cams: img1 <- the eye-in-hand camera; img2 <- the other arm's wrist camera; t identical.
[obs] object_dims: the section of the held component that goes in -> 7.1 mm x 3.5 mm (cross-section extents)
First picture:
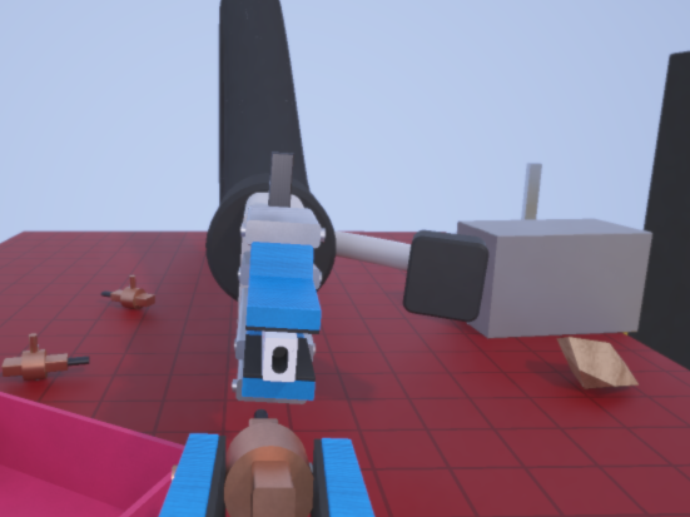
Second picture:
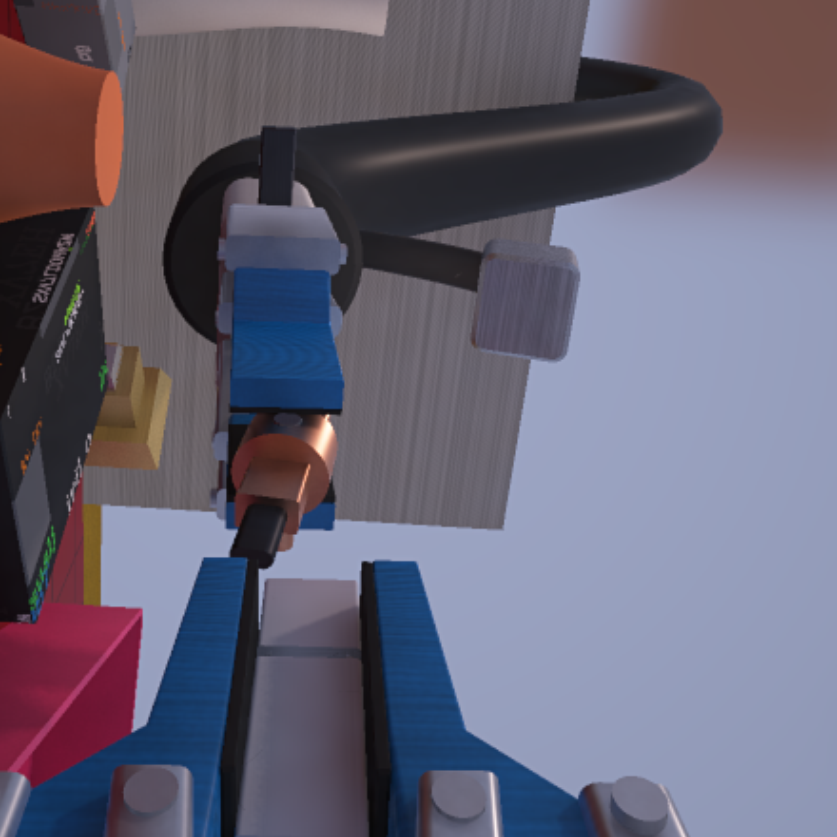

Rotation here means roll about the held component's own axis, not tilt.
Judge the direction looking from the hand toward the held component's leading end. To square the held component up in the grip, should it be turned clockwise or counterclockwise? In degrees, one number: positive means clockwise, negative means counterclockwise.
0.5
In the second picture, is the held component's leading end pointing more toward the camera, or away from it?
Toward
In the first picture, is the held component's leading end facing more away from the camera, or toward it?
Away
